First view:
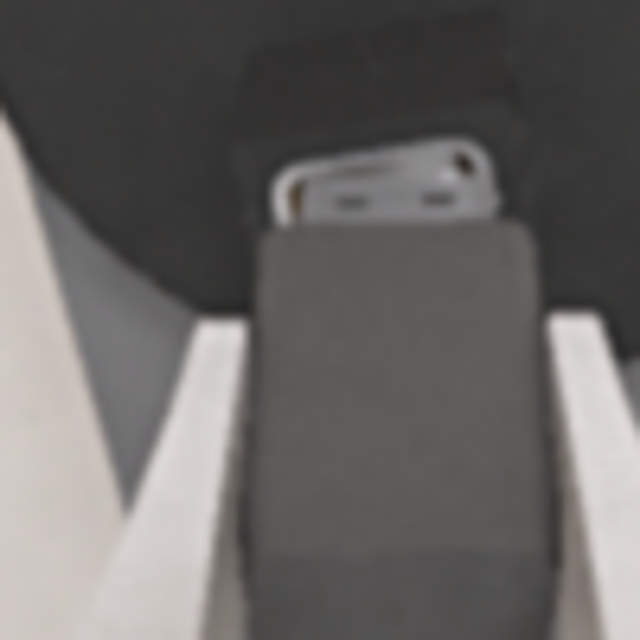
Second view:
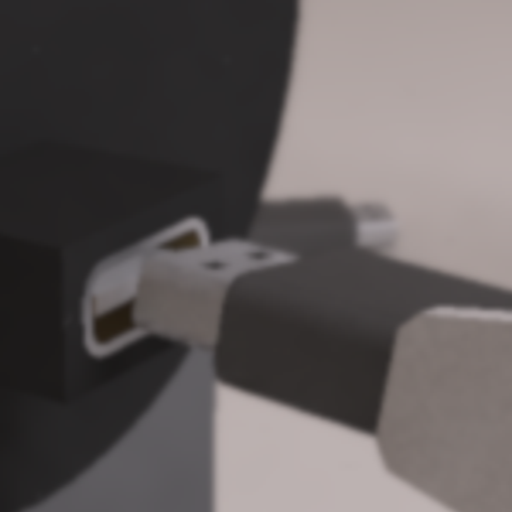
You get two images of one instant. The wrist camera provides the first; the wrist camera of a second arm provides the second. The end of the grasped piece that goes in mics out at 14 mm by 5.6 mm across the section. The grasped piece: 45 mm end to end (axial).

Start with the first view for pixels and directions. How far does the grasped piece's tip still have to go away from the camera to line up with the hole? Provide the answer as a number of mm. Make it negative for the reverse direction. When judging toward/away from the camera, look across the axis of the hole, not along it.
+0.8
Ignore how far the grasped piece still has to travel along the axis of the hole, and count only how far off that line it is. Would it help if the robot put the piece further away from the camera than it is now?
Yes
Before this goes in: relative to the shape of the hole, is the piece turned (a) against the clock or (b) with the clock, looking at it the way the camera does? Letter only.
b
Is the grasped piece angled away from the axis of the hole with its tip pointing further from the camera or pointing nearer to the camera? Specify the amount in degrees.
Nearer, 3.3 degrees
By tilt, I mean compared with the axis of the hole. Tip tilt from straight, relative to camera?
3.3° toward the camera.
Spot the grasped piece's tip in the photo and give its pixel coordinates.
[396, 207]
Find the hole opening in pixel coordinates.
[384, 199]
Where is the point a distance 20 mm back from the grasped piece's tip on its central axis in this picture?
[398, 359]
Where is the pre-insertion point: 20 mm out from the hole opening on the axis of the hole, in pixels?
[381, 332]
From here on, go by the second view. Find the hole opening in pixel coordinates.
[147, 286]
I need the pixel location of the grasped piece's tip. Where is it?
[186, 282]
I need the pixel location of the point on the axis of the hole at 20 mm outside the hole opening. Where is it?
[378, 342]
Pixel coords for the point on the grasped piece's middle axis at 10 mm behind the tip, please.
[298, 316]
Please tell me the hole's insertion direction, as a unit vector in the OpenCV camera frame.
[-0.71, -0.25, 0.66]
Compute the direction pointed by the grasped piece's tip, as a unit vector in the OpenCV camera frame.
[-0.71, -0.30, 0.63]
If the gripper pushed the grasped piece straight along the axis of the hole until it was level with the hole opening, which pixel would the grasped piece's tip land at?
[155, 275]
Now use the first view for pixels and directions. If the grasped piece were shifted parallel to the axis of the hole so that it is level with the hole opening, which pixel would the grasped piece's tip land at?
[396, 189]
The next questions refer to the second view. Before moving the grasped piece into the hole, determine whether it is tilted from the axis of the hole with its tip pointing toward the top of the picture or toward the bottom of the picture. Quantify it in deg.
Up, 3.0 degrees
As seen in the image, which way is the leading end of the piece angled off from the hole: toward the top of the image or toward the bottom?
top
